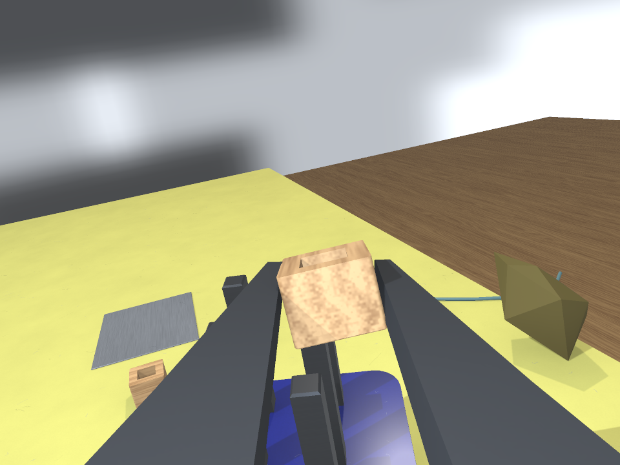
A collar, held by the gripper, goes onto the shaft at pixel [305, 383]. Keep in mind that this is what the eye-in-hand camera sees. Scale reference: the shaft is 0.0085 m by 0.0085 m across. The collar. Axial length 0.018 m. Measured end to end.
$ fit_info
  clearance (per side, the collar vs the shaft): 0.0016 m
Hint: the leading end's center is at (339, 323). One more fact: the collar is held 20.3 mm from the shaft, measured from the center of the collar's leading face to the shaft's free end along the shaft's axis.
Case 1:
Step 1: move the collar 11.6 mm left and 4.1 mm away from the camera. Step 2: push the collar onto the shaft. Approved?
Not yet. Swing the collar's rear end 4° right and 16° toward the camera, pivoting on its leading end. Twist it 4° clockwise, as seen from its rear end. Then make that move, and guide it straight on.
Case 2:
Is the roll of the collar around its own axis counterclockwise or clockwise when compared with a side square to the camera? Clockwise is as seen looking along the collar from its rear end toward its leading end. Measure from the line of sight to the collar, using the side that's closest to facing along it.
Clockwise
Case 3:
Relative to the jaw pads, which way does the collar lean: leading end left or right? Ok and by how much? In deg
Right, 12°
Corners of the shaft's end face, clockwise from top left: (293, 375), (318, 373), (318, 391), (291, 393)
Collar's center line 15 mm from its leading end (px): (325, 267)
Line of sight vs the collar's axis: 71°
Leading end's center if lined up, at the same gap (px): (293, 322)
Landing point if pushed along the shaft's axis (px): (349, 385)
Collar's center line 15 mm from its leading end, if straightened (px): (331, 272)
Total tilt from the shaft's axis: 16°
